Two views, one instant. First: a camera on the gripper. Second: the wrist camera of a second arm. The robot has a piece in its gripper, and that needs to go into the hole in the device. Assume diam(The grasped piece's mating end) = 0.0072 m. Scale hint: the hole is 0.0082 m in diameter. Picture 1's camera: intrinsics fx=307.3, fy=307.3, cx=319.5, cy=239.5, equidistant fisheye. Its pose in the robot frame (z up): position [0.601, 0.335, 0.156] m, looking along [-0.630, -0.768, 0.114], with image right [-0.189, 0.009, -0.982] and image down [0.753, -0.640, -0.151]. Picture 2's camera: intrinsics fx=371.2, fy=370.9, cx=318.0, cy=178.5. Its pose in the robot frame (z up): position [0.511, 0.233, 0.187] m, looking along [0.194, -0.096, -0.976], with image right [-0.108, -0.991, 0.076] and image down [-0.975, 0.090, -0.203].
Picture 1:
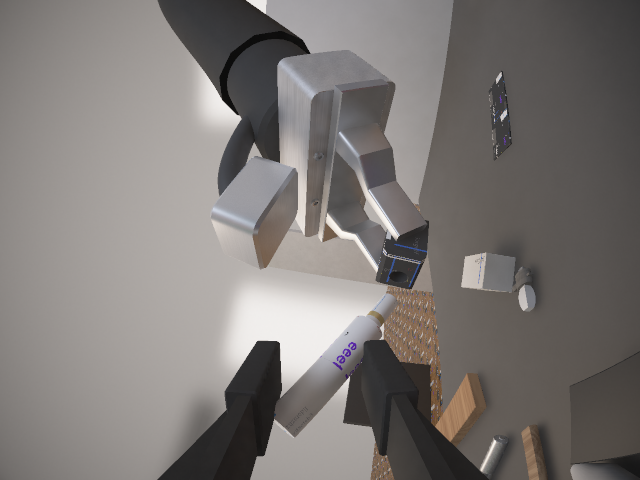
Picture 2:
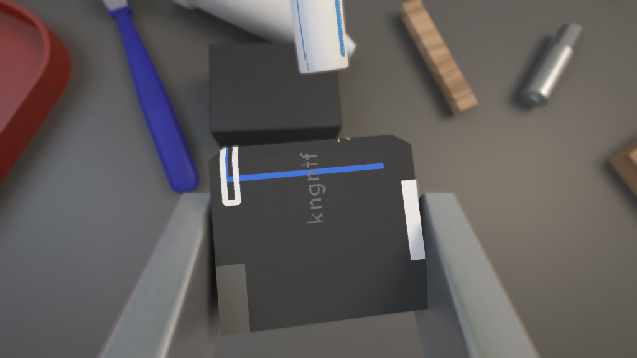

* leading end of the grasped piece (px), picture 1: [390, 299]
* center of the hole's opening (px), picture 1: [398, 277]
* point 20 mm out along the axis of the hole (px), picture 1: [391, 317]
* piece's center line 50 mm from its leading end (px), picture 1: [311, 392]
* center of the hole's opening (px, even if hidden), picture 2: [327, 150]
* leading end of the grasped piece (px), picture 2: [324, 70]
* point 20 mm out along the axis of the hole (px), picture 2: [314, 22]
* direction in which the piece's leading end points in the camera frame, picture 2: [0.13, 0.94, 0.31]
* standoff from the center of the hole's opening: 11.7 mm
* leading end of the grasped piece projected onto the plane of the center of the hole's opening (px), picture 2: [332, 147]
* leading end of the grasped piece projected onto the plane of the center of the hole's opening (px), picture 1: [394, 277]
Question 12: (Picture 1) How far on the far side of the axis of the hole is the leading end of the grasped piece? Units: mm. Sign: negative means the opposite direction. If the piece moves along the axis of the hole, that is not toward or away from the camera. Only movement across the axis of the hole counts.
+0.3
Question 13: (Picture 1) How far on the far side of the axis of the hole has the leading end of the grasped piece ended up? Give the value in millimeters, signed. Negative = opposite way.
+0.3
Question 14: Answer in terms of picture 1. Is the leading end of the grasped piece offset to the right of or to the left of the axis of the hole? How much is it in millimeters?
left, 1.7 mm
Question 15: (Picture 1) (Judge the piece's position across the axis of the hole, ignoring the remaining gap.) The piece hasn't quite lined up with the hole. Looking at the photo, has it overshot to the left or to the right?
It has overshot to the left.
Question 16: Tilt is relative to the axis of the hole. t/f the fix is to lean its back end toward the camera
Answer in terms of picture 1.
false
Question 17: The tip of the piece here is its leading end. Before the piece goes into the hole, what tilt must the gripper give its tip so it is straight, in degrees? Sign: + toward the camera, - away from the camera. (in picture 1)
+8°
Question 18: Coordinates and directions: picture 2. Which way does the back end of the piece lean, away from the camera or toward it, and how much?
Toward the camera, 24 degrees.
